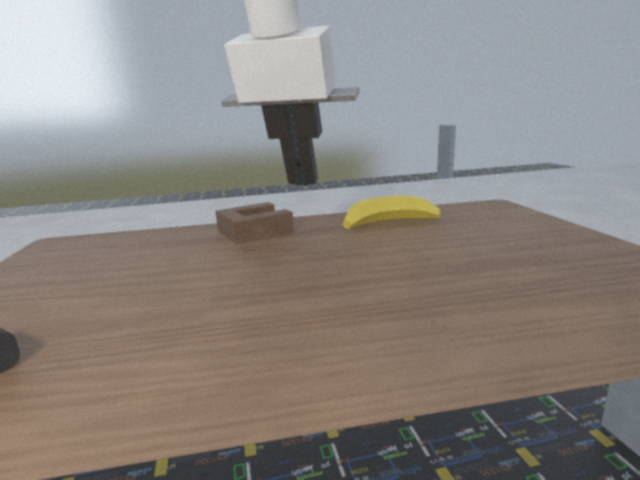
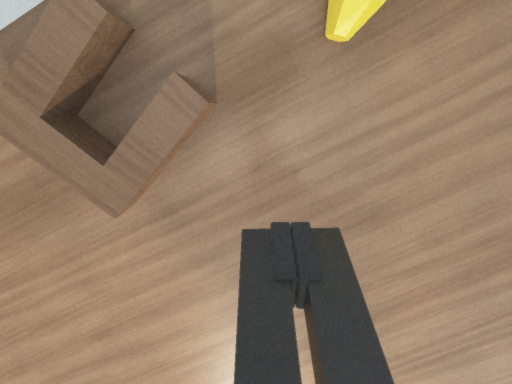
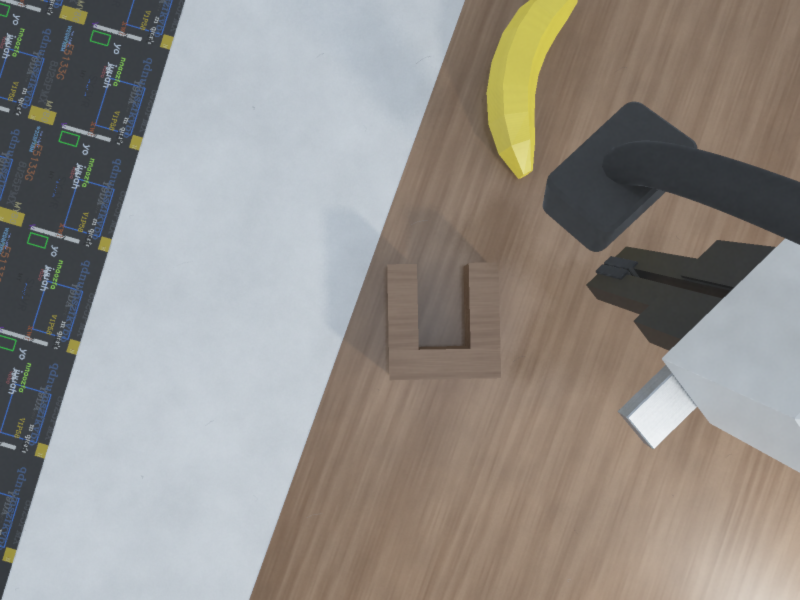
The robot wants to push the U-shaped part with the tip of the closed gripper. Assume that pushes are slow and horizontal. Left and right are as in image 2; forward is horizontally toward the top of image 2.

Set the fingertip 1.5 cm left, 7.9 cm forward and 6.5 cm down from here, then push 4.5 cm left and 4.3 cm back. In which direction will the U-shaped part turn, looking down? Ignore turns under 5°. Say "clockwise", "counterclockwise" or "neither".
clockwise
